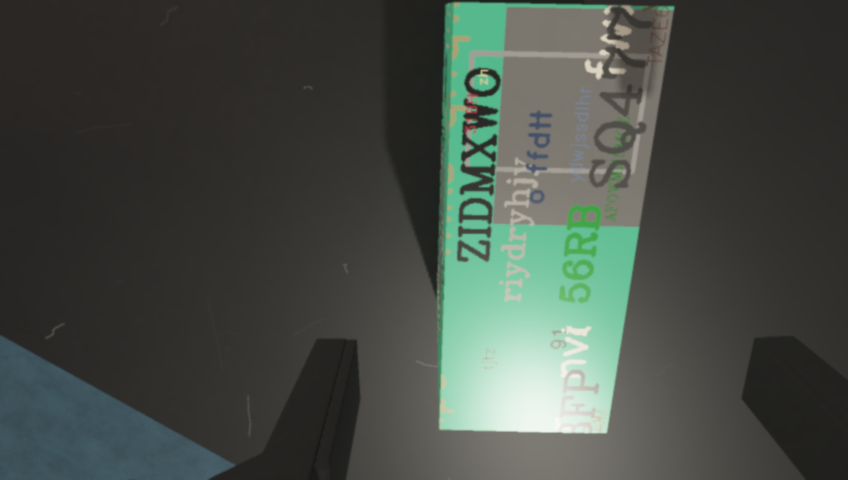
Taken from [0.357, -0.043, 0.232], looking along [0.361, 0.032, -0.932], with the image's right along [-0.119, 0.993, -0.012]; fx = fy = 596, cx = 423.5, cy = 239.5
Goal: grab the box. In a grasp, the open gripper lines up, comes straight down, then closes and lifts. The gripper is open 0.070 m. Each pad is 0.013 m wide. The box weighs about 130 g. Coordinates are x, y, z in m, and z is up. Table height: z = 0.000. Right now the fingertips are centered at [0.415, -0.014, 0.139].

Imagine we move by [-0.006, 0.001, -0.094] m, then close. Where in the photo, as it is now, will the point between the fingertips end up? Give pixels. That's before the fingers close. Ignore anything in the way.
[502, 189]

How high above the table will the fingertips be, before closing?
0.045 m

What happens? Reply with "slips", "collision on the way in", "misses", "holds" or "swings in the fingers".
holds
